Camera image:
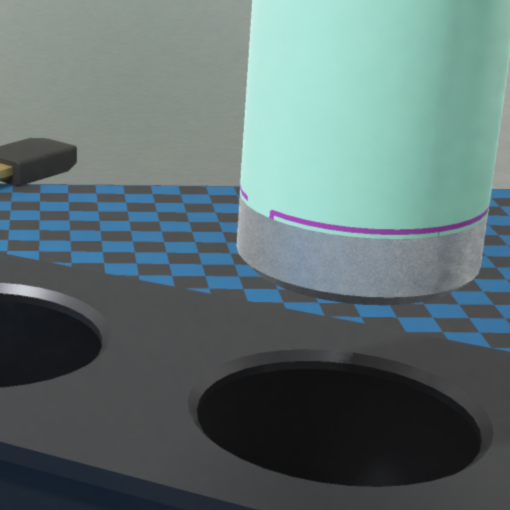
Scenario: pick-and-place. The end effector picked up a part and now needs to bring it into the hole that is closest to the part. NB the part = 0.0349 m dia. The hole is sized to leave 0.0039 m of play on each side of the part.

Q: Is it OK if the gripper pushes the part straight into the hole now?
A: Yes. It's lined up and straight, so push it straight in.
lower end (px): (355, 265)
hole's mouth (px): (337, 410)
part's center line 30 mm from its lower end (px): (375, 64)
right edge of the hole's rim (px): (482, 428)
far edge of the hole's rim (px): (343, 354)
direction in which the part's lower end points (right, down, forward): [-0.01, 0.93, 0.36]
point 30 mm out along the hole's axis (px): (355, 225)
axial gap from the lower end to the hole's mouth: 23.5 mm
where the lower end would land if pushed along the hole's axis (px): (340, 407)
